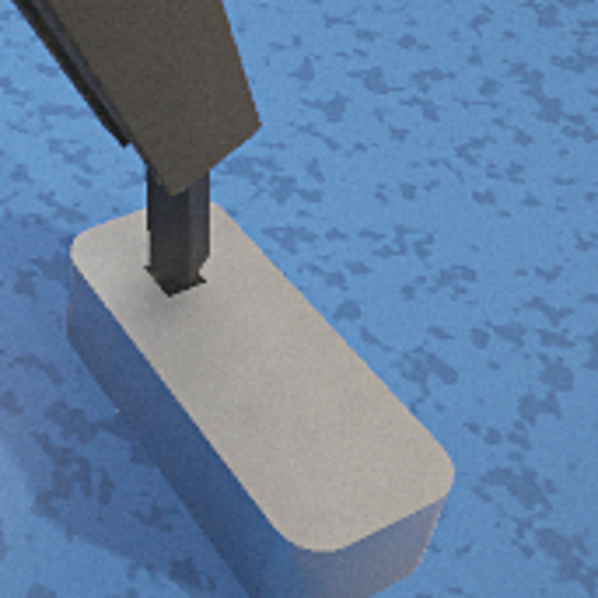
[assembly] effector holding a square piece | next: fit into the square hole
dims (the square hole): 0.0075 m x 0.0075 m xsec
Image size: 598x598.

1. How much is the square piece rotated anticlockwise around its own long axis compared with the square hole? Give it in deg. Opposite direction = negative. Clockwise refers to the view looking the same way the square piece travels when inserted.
31

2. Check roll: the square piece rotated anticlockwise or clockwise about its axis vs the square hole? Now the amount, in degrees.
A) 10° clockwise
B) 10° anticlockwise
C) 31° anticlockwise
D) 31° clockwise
C

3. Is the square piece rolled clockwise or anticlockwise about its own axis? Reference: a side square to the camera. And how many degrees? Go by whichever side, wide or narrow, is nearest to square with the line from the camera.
26° clockwise

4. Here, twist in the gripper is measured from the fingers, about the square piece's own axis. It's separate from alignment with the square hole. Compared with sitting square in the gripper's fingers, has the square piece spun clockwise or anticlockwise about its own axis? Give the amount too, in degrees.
31° anticlockwise

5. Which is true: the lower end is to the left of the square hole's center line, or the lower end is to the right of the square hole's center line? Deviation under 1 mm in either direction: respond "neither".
neither
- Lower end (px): (179, 264)
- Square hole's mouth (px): (175, 274)
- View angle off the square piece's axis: 44°
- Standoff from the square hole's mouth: 0.001 m
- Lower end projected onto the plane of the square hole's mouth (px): (178, 269)
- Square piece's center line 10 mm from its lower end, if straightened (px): (185, 221)
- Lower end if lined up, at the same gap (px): (175, 269)
